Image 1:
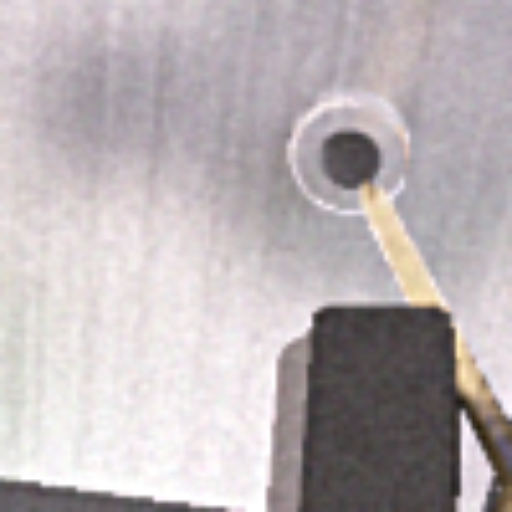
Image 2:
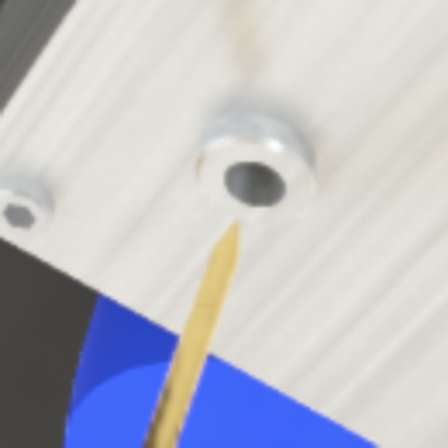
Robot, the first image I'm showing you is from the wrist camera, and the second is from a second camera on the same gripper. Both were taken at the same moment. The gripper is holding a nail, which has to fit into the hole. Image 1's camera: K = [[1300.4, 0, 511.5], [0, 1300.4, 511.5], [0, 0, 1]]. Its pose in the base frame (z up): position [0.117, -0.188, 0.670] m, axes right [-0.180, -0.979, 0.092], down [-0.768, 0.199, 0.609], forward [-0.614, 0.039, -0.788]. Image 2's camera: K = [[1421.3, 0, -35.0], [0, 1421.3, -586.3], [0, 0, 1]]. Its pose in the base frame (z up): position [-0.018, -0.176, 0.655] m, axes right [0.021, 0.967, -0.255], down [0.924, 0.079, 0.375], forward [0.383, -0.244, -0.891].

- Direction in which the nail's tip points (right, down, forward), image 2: [0.44, -0.33, 0.84]
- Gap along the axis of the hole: 3.8 mm
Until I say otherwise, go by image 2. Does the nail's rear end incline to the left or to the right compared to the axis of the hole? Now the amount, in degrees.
Left, 11°
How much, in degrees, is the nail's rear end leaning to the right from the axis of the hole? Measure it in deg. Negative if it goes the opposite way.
-11
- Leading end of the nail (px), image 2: [237, 221]
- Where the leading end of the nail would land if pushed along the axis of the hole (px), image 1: [364, 163]
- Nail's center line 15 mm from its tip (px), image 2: [173, 405]
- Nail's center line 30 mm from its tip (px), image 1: [471, 388]
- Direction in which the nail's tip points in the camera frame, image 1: [-0.29, -0.58, 0.76]
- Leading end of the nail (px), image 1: [365, 183]
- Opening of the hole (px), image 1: [350, 159]
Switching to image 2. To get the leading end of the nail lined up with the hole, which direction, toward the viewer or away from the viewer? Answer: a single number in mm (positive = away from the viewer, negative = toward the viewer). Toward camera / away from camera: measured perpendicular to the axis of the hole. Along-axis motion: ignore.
+0.5
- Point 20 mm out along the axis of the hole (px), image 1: [348, 283]
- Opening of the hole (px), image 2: [254, 184]
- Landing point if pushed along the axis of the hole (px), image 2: [241, 176]
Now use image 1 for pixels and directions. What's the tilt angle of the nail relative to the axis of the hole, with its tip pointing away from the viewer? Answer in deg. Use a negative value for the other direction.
+1
